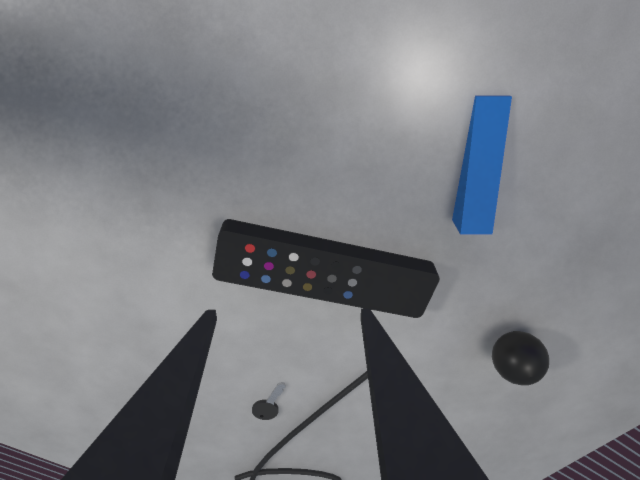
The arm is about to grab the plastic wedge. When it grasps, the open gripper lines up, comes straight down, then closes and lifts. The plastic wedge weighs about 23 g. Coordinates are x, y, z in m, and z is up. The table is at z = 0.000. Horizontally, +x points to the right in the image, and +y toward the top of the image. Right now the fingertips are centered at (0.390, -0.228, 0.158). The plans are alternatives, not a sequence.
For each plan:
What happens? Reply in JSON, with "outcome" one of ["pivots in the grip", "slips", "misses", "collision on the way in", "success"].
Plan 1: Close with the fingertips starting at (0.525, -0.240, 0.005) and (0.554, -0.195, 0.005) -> {"outcome": "collision on the way in"}
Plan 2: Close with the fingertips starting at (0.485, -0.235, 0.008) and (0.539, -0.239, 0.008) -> {"outcome": "success"}
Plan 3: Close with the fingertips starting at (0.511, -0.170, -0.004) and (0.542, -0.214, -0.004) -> {"outcome": "collision on the way in"}
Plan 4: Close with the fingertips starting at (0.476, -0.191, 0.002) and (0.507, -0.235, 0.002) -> {"outcome": "collision on the way in"}
